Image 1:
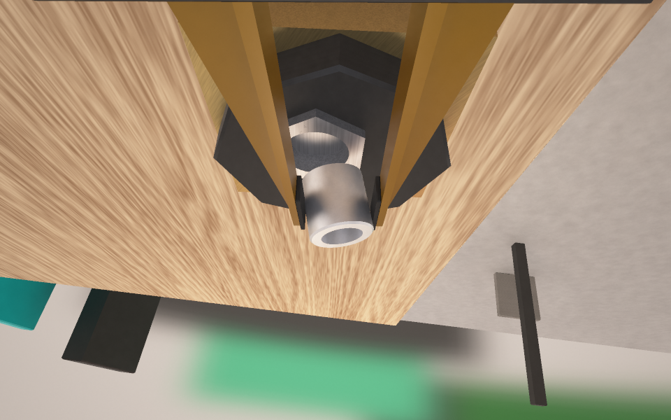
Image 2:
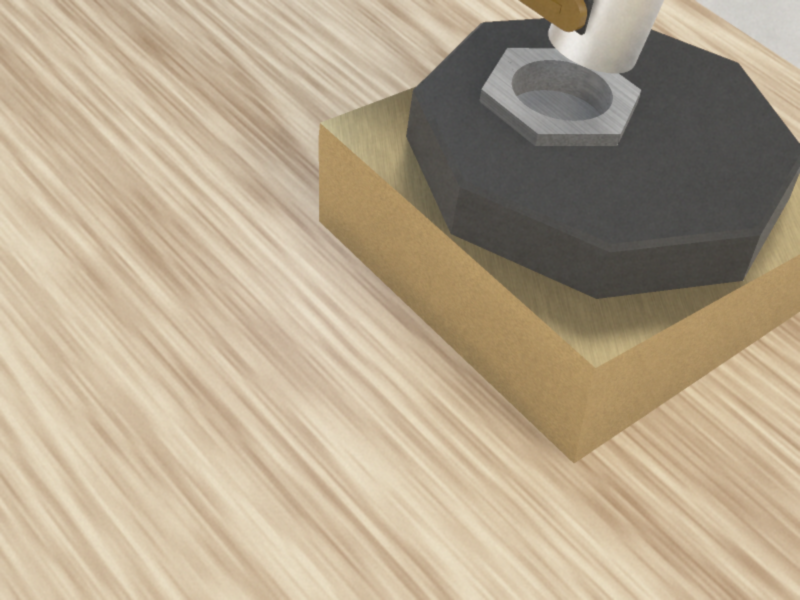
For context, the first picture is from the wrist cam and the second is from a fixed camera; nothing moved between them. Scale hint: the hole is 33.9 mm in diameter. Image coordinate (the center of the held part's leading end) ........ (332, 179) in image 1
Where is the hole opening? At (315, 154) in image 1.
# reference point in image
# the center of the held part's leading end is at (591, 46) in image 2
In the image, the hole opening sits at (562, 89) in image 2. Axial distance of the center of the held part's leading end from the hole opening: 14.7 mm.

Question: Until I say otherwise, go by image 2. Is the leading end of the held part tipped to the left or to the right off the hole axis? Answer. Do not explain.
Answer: left
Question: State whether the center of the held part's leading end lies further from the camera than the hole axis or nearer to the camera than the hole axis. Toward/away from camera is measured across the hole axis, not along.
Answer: further
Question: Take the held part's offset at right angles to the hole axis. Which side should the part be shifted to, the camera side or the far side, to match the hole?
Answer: The camera side, 6.0 mm.
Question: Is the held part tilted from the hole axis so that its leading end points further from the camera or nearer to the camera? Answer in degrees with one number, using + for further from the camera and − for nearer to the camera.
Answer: -6
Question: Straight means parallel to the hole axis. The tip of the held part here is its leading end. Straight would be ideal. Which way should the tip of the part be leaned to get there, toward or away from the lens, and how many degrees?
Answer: Away from the lens, 6°
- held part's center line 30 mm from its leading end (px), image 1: (342, 235)
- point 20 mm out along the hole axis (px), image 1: (314, 187)
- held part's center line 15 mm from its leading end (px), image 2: (609, 7)
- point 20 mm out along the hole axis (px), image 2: (574, 38)
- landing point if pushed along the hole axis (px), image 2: (582, 83)
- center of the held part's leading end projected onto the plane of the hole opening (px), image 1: (332, 155)
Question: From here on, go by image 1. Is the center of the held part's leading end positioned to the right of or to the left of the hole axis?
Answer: right
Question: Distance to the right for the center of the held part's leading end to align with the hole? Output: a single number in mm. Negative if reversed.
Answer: -8.5
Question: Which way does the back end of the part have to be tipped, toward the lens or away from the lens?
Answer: Toward the lens
